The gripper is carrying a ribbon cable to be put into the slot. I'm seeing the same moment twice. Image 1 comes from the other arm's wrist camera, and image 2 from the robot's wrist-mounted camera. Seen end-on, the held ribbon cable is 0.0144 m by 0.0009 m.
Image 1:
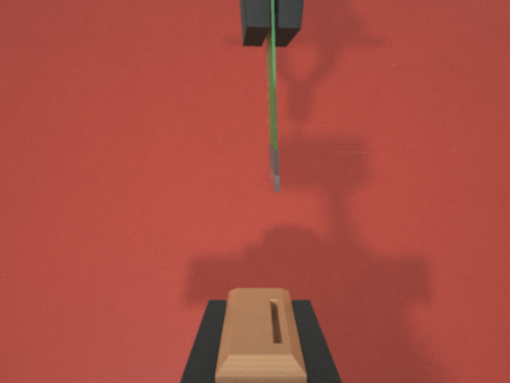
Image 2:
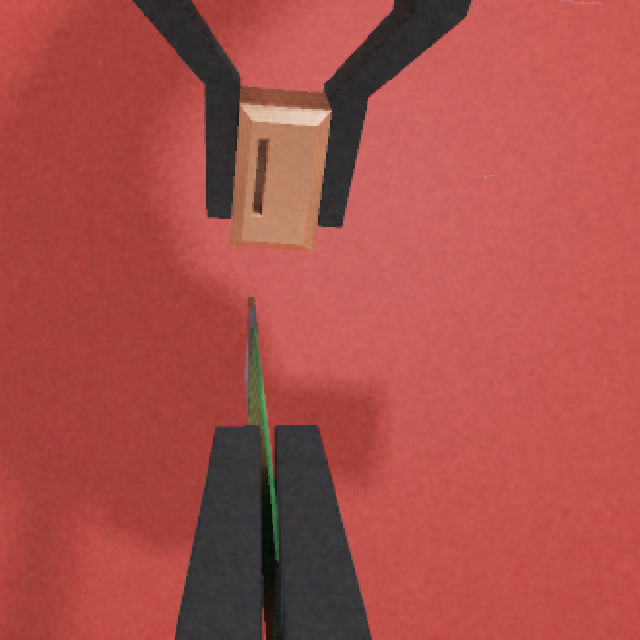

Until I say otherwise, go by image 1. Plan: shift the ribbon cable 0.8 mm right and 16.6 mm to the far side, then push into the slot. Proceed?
Not yet. That move goes the wrong way. Tilt the ribbon cable's tail end 2.3 deg right and 5.1 deg to the far side, pivoting on its tip. Turn it 2.3 deg clockwise, as seen from its tail end. Shift the ribbon cable 0.8 mm right and 16.6 mm to the near side. Then push it straight in.
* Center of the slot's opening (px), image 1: [275, 318]
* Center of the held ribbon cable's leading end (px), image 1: [274, 184]
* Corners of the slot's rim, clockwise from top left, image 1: [270, 299], [276, 299], [282, 342], [274, 342]
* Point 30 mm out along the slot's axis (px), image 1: [277, 188]
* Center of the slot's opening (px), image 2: [260, 177]
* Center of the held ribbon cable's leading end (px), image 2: [249, 338]
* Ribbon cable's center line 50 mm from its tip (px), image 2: [274, 613]
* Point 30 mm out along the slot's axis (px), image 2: [261, 250]
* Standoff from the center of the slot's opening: 27.9 mm
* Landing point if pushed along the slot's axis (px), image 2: [250, 257]
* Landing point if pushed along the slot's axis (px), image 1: [273, 281]
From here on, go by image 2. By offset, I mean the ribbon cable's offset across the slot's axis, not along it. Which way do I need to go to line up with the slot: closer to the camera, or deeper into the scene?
Closer to the camera.
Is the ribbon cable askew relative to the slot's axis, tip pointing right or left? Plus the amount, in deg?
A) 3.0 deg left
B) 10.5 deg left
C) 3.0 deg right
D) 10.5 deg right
A
